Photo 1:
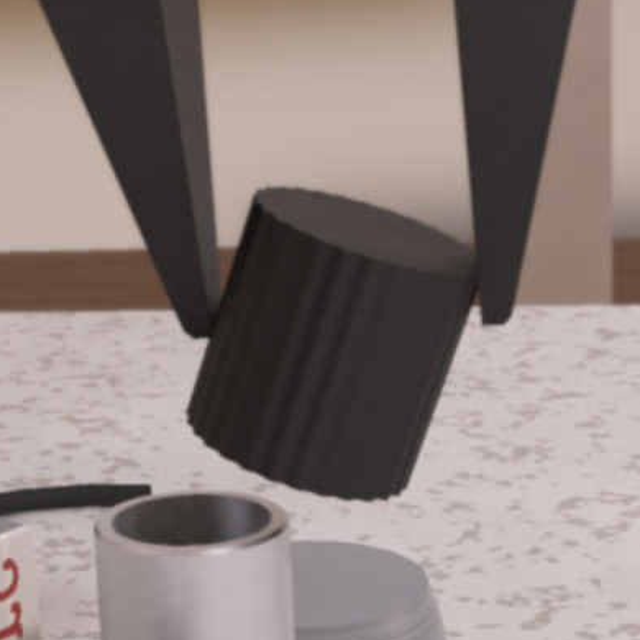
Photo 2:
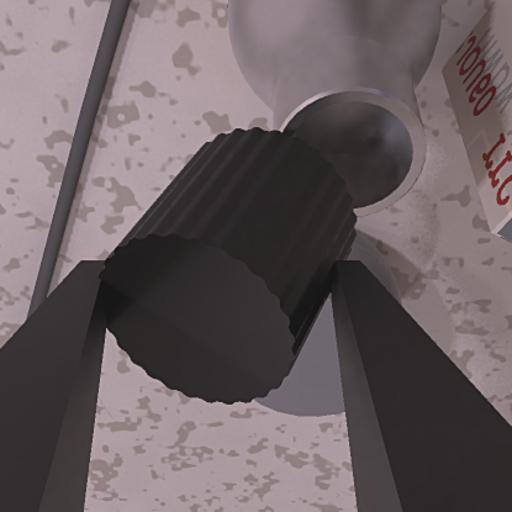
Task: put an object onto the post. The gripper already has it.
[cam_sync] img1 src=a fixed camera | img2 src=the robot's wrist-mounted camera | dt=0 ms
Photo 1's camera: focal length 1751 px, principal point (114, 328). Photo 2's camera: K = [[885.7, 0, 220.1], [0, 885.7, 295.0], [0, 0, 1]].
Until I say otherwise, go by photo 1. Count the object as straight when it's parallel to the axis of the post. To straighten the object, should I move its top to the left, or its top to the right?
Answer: Top to the left
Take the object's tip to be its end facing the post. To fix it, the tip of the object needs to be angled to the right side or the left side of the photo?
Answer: It needs to be angled to the right side.
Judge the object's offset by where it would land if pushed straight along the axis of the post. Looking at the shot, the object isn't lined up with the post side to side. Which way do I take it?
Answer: Left
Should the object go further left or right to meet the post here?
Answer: left
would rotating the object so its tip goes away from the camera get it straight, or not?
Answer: no
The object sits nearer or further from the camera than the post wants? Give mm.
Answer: Further, 2.1 mm.
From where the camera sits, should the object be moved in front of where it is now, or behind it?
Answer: in front
